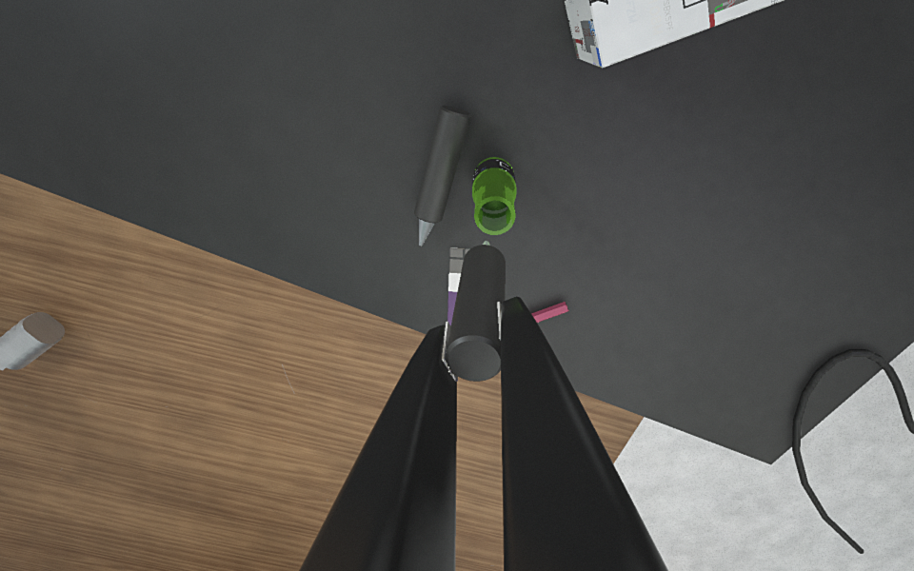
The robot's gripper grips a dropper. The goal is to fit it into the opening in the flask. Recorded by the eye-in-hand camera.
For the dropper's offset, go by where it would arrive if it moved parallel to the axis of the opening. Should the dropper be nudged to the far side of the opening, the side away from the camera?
No
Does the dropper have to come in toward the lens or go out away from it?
in
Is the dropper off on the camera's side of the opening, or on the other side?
the other side
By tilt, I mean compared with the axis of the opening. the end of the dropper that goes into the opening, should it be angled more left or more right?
left
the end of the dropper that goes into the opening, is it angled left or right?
right
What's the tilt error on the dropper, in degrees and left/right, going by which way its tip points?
2° right
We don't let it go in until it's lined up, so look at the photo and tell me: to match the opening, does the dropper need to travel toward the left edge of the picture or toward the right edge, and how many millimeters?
Toward the right edge, 3.7 mm
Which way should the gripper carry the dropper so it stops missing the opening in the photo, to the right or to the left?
It should carry it to the right.
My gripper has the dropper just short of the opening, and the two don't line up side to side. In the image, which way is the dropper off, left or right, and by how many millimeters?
Left, 3.7 mm
